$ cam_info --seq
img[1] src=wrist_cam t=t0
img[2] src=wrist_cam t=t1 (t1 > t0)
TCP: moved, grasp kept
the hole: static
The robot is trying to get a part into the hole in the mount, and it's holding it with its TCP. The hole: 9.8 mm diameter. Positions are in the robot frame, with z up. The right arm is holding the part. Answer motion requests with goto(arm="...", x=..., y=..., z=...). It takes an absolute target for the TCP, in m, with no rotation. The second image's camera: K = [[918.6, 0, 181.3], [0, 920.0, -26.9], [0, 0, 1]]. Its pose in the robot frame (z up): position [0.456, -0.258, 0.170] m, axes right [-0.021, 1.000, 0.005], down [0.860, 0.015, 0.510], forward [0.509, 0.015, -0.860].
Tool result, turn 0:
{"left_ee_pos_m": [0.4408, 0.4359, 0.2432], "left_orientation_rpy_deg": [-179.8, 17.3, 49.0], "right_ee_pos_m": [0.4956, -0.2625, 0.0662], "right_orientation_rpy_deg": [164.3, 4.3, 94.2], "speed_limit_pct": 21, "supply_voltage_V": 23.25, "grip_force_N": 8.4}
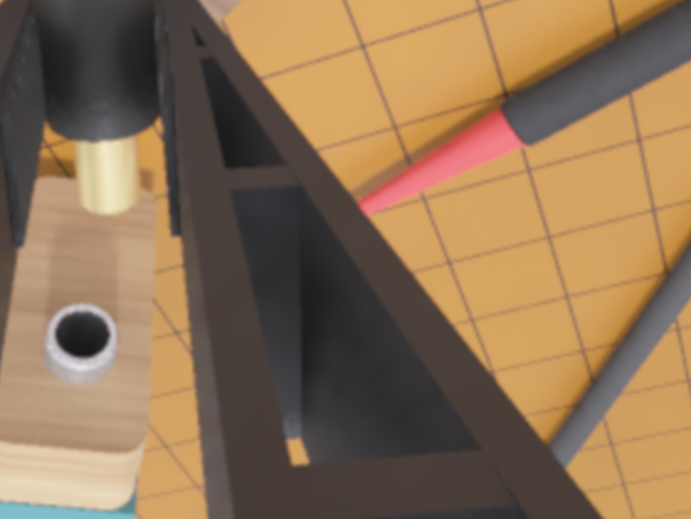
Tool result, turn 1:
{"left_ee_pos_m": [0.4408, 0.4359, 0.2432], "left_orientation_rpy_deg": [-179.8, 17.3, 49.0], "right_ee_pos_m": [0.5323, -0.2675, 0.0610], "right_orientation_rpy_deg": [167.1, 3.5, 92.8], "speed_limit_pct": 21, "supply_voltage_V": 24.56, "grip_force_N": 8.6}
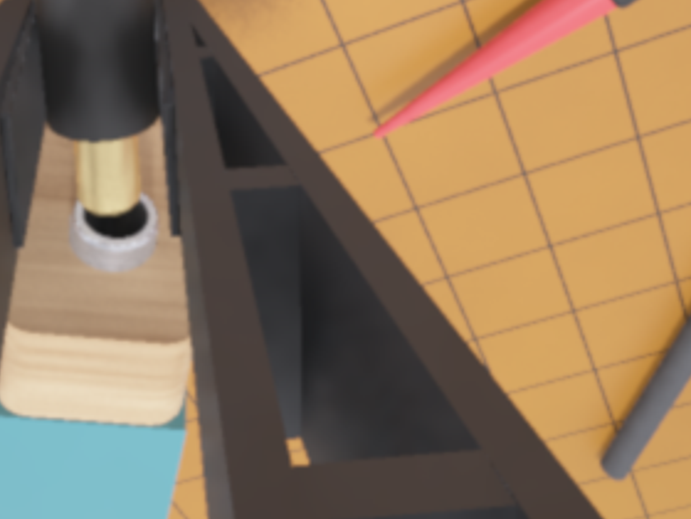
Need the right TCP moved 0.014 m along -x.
goto(arm="right", x=0.5183, y=-0.2675, z=0.0610)
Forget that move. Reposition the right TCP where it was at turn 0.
goto(arm="right", x=0.4956, y=-0.2625, z=0.0662)
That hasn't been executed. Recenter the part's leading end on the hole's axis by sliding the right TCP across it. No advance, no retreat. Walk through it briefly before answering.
Now at [0.5323, -0.2675, 0.0610]
Move by [0.0001, 0.0010, 0.0001]
x: 0.5323 + 0.0001 = 0.5324
y: -0.2675 + 0.0010 = -0.2665
z: 0.0610 + 0.0001 = 0.0611
Answer: goto(arm="right", x=0.5324, y=-0.2665, z=0.0611)
